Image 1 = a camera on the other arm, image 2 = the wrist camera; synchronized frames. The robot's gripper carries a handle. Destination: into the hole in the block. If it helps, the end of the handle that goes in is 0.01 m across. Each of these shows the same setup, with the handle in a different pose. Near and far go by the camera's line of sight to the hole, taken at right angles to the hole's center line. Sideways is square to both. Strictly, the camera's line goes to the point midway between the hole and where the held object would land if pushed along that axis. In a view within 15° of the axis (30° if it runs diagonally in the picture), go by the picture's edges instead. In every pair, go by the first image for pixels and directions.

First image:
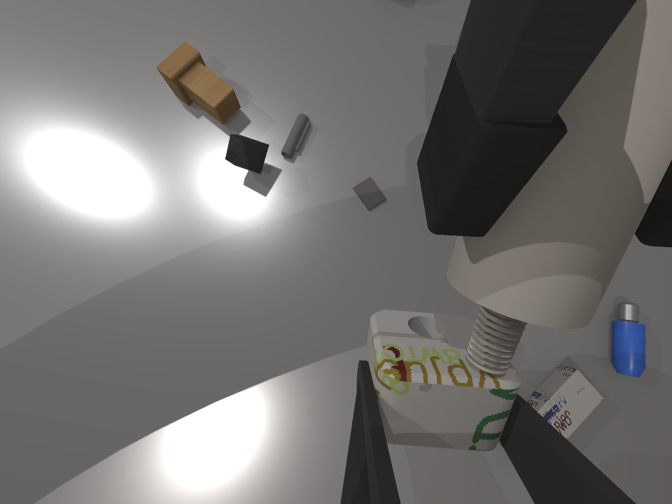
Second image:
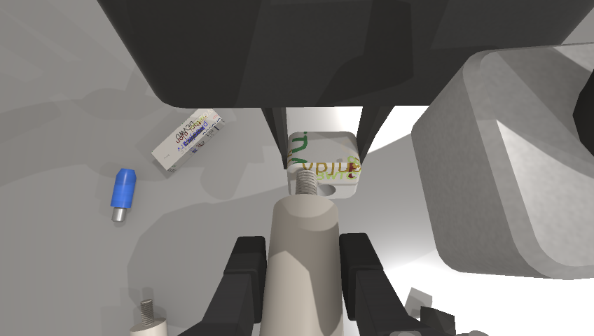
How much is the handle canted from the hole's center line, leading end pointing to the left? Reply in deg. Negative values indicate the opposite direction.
2.1
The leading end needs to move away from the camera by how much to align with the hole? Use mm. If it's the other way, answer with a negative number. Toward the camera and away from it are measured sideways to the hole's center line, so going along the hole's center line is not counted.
9.6
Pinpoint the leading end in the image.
(485, 360)

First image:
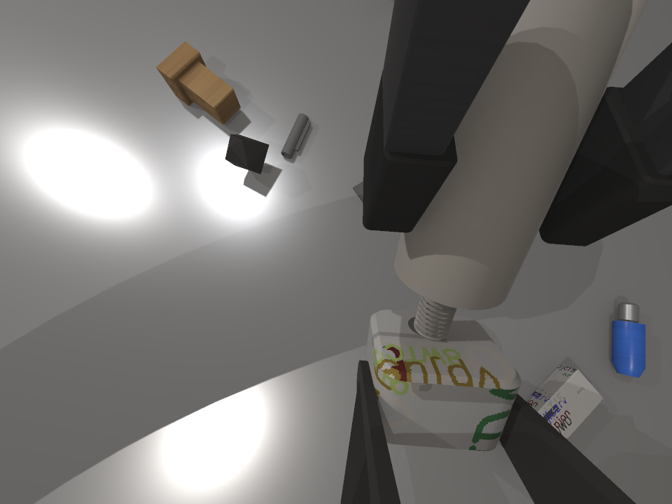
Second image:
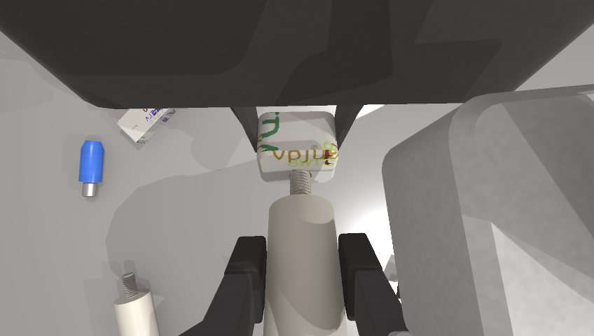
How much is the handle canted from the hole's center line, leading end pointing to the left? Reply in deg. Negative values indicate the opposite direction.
4.0
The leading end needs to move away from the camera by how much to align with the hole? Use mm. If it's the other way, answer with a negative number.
2.0
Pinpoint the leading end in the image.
(430, 328)

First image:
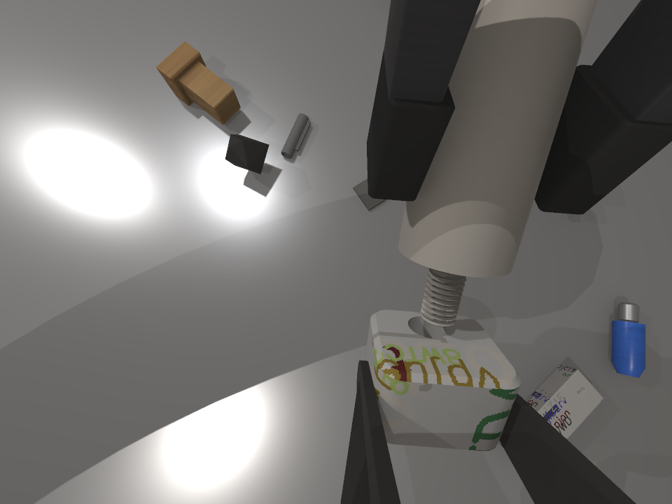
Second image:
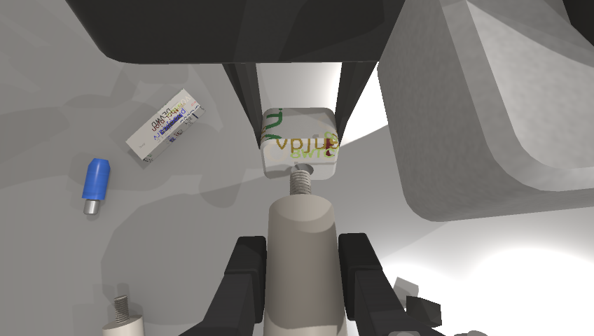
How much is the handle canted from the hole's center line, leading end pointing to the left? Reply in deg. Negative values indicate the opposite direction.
0.0
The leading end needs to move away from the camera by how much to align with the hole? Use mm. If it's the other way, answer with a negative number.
2.0
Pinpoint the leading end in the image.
(437, 317)

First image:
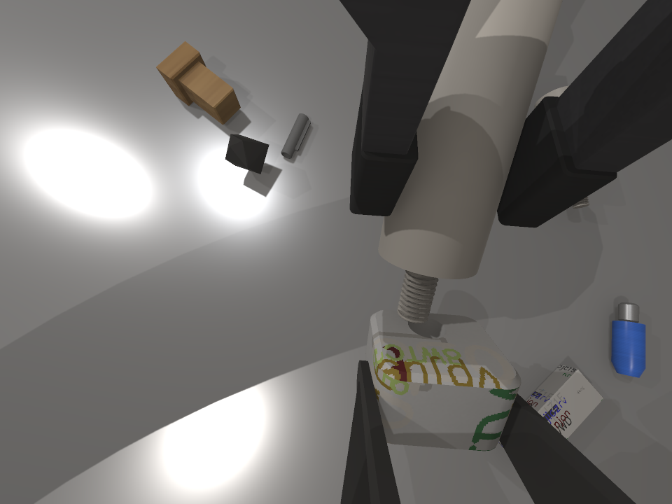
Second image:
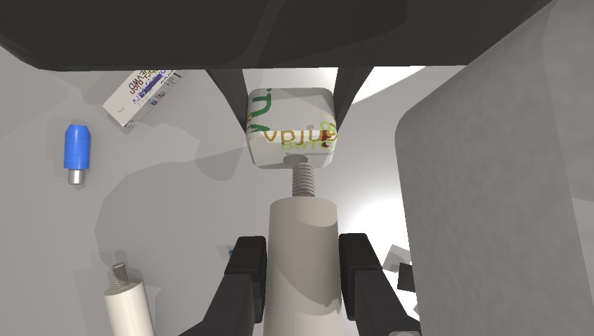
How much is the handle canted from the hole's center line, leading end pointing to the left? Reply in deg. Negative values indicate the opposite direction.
1.9
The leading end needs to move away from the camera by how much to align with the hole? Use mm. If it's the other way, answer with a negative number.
-2.8
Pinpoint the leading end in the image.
(412, 314)

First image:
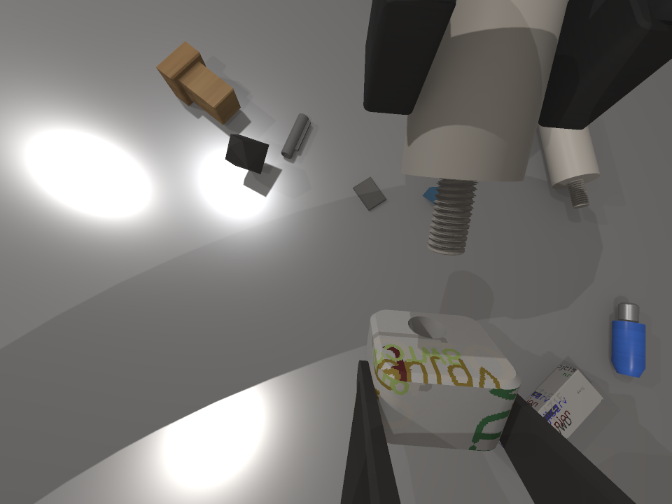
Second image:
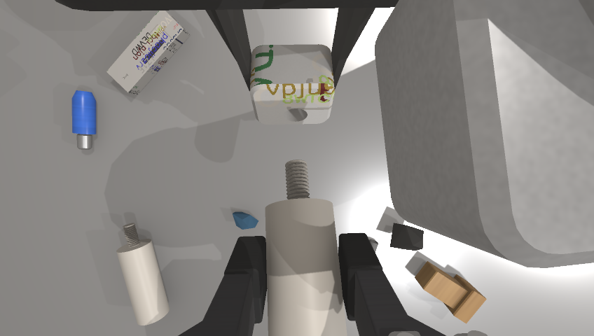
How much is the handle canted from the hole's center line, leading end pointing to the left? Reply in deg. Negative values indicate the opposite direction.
-2.5
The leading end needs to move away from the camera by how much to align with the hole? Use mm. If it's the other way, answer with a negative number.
-0.2
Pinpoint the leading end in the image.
(445, 249)

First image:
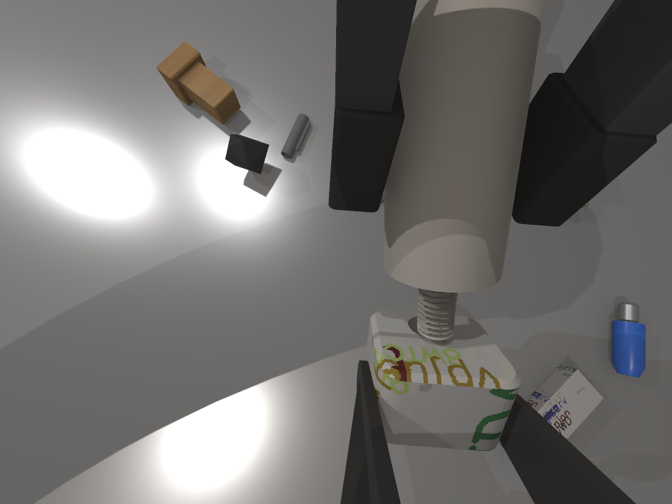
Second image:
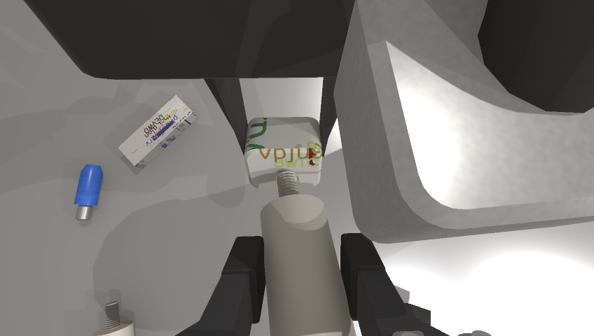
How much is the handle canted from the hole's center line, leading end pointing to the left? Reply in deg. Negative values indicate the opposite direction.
-7.1
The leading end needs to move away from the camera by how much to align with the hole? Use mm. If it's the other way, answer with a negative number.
5.3
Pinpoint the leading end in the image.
(434, 330)
